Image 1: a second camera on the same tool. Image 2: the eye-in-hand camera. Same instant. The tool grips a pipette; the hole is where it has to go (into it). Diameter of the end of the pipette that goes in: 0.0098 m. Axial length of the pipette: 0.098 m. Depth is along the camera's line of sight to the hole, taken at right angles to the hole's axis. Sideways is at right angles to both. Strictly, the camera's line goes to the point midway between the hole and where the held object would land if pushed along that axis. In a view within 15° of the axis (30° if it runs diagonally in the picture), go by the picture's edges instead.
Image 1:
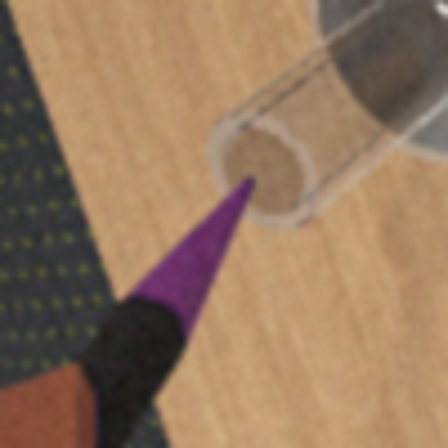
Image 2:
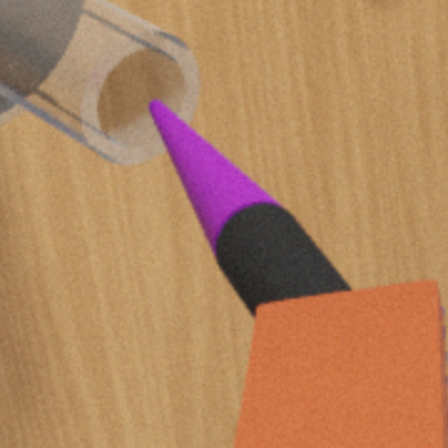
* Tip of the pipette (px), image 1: (248, 182)
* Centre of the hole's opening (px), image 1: (262, 171)
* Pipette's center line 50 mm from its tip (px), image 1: (114, 382)
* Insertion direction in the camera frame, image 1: [0.64, -0.45, 0.63]
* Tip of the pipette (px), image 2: (155, 106)
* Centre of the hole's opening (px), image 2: (141, 98)
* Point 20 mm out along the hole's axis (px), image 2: (231, 150)
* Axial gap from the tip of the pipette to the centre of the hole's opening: 3.4 mm
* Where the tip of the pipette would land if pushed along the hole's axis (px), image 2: (141, 98)
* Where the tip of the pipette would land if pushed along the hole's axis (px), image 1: (262, 171)
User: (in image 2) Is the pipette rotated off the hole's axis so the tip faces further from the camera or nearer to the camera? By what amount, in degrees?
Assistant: Further, 12.7°
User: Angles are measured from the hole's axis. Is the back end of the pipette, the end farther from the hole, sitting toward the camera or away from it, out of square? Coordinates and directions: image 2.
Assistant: Toward the camera
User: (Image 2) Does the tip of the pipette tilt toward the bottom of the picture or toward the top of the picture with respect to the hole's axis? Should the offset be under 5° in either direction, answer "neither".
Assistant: Up
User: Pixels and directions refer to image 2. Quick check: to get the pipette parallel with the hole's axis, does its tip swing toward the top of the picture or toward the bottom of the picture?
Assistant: Down
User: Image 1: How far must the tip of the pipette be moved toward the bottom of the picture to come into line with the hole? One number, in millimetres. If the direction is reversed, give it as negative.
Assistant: -0.1
